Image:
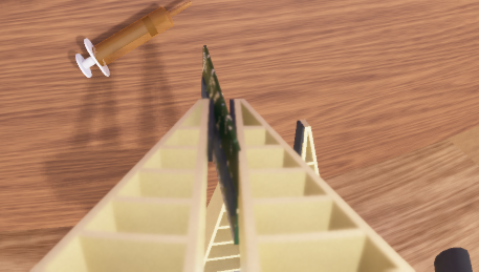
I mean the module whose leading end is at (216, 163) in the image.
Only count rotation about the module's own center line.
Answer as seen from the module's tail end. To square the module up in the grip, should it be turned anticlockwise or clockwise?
Clockwise
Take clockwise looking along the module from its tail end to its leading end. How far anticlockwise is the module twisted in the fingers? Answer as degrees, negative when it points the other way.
9
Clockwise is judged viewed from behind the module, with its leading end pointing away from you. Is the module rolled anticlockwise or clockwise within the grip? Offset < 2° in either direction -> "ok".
Anticlockwise
